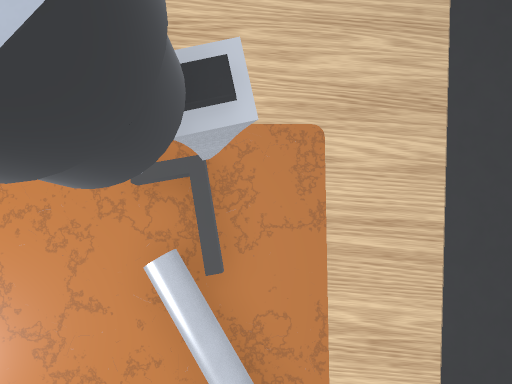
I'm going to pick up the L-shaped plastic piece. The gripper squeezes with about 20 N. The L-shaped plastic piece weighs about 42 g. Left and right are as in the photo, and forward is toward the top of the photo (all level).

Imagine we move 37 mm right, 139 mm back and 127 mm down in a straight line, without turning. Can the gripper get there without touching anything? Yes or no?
No
